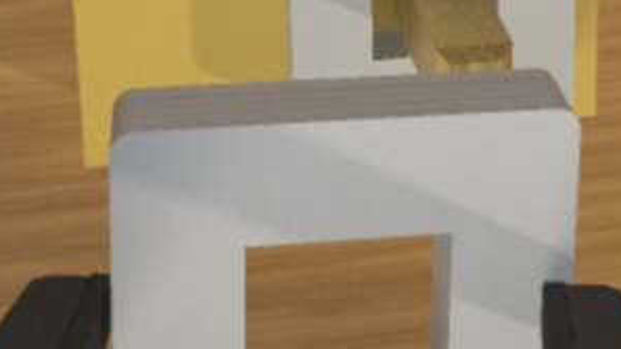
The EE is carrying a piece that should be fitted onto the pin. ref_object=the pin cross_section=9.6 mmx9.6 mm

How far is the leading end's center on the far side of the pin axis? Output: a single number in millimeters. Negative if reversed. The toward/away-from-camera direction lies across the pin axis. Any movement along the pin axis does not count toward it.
-9.5
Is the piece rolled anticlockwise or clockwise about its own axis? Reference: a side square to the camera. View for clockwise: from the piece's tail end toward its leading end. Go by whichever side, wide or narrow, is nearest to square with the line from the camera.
Clockwise
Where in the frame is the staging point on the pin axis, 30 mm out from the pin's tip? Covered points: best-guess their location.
(536, 223)
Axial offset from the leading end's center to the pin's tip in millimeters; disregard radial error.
41.1 mm
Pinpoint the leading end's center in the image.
(337, 277)
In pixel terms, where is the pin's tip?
(476, 87)
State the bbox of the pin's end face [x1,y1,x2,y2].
[449, 60, 503, 114]
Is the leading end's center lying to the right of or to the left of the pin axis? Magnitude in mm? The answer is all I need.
19.8 mm left
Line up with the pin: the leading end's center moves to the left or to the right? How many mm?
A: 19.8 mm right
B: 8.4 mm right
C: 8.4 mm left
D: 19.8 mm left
A
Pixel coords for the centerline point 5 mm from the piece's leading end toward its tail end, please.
(343, 308)
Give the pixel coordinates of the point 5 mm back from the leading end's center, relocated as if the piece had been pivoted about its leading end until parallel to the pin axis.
(343, 310)
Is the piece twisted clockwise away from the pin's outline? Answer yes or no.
Yes
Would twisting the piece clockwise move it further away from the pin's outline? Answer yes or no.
Yes
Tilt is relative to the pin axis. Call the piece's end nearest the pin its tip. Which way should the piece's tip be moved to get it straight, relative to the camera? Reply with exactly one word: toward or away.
toward
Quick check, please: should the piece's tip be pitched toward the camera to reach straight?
Yes
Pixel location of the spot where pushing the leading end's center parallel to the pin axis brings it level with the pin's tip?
(295, 75)
